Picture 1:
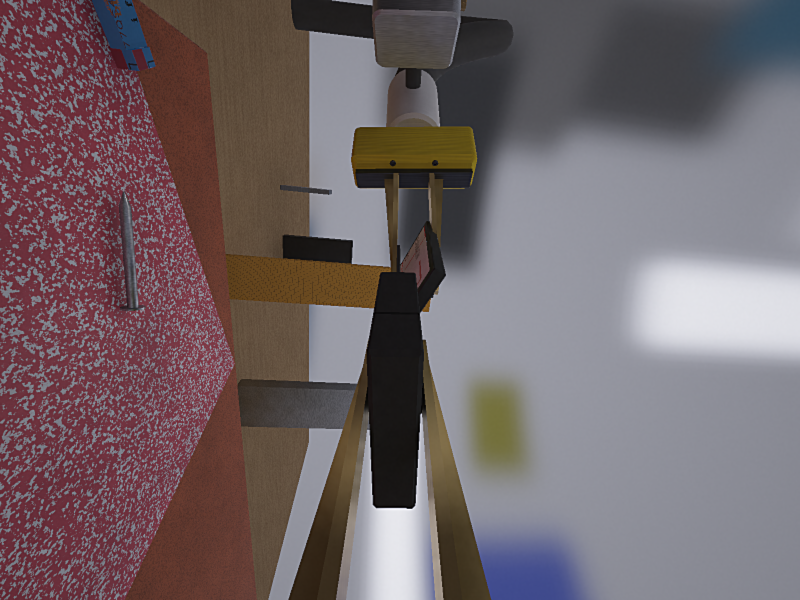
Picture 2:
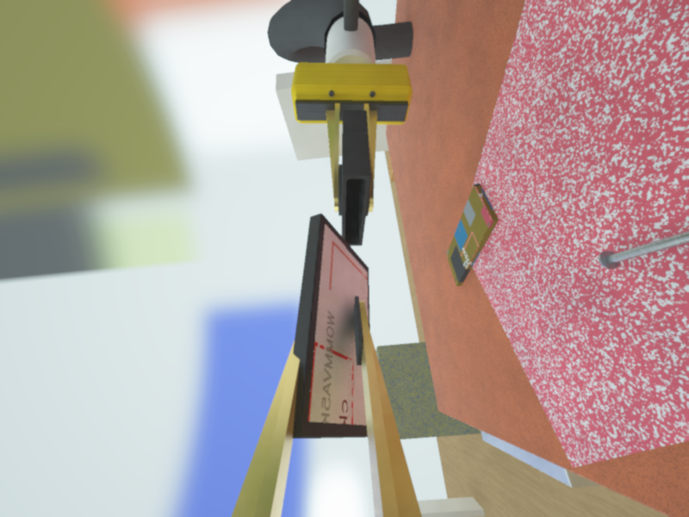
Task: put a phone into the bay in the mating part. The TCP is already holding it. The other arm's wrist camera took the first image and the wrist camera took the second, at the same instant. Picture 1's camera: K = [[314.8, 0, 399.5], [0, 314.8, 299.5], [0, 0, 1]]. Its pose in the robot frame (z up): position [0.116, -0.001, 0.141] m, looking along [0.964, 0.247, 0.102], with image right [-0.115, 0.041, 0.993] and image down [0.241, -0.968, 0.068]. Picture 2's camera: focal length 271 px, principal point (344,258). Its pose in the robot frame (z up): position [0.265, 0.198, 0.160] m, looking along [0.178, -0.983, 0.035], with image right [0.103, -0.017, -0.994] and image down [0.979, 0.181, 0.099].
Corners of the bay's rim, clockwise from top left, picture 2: (346,178), (366,178), (359,244), (344,244)

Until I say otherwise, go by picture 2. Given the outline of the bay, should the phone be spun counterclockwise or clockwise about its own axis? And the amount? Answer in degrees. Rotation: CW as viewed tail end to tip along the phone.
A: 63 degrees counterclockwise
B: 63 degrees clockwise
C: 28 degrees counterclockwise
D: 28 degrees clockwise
D

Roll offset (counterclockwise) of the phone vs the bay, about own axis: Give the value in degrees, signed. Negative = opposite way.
+28

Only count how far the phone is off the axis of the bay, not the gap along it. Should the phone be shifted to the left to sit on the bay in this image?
No

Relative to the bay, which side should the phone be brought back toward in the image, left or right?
Right
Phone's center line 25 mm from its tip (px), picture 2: (341,281)
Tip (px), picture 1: (410,316)

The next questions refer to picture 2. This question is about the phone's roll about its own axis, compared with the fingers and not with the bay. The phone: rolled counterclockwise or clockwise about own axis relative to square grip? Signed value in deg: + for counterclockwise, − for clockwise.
+29
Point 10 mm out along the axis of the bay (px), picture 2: (354,229)
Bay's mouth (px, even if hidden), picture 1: (397,339)
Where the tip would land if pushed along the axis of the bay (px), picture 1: (411,338)
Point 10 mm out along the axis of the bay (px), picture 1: (397,328)
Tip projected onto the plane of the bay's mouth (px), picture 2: (343,216)

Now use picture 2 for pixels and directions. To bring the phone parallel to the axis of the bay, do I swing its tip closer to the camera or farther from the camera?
Closer

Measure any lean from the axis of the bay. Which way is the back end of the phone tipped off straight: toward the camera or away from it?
The back end is tipped toward the camera.

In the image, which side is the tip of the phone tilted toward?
Right

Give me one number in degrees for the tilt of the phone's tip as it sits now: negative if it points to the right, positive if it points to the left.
-2°
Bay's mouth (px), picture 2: (353,216)
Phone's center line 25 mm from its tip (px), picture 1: (410,295)
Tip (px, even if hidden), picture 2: (343,245)

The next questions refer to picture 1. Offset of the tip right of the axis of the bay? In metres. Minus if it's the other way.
+0.0069

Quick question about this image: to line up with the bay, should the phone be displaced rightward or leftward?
It should be displaced leftward.
